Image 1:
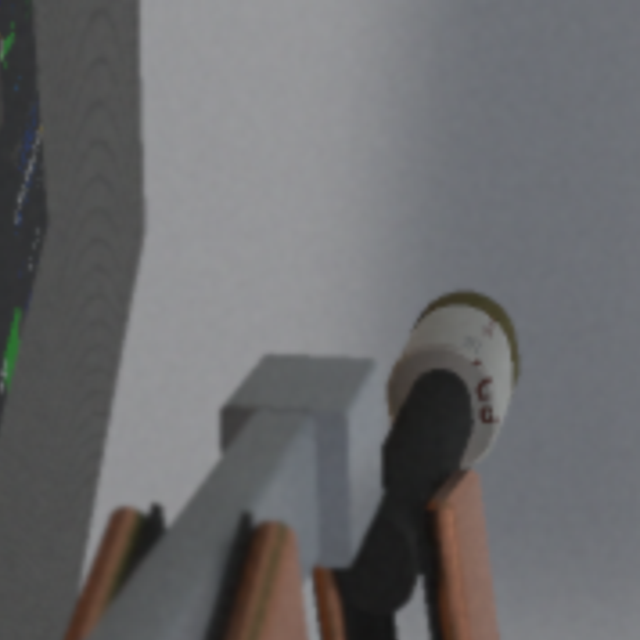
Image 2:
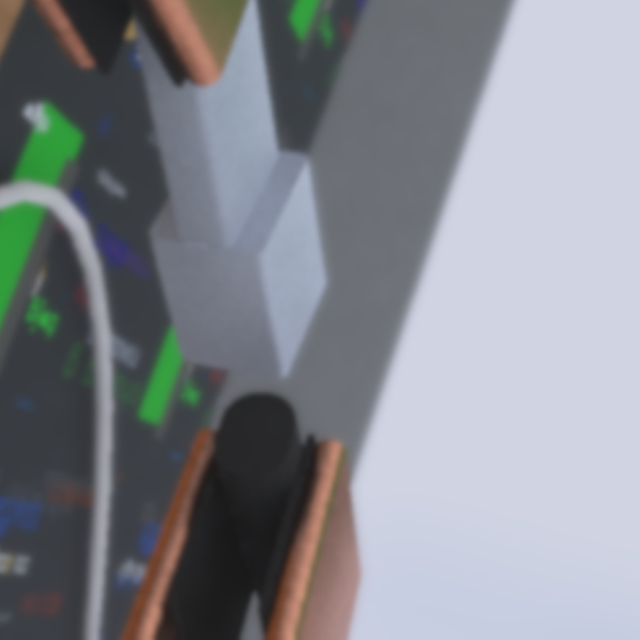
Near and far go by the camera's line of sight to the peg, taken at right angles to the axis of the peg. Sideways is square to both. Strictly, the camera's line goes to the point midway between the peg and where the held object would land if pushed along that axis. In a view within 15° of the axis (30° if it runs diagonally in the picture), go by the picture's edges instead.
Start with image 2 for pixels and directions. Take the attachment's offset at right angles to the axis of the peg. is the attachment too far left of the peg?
no

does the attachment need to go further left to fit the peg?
yes

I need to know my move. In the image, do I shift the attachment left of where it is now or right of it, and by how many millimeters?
Left of it, 2.6 mm

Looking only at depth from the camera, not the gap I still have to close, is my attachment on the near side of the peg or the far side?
It's on the far side.

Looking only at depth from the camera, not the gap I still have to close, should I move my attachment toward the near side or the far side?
Toward the near side.

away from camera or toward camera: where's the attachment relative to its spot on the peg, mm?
away from camera, 14.7 mm

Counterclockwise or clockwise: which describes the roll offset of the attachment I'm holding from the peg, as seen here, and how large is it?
Clockwise, 7°.

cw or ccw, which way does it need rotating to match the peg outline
ccw
